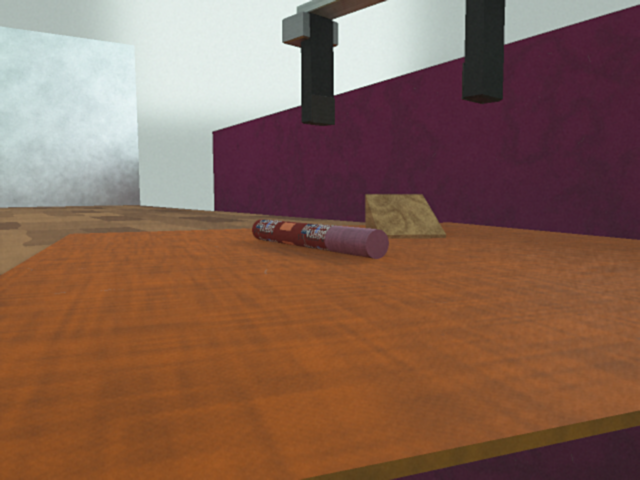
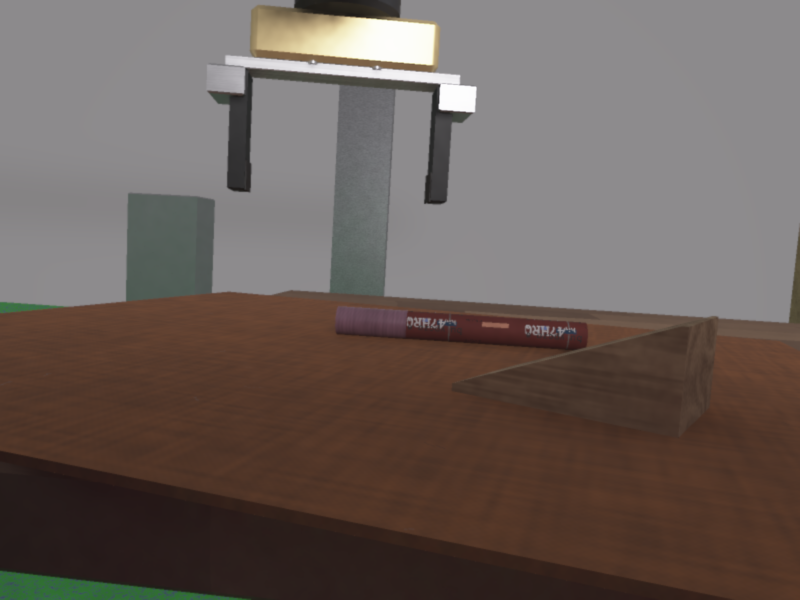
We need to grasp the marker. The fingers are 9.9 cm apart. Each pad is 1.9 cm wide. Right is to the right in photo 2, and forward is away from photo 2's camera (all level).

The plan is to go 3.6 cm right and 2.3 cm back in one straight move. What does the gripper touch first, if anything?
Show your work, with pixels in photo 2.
Path of the gripper's tip: (338, 197) to (404, 198)
Height above the table: 7.8 cm to 7.8 cm
Nothing is in the way.
Answer: Nothing
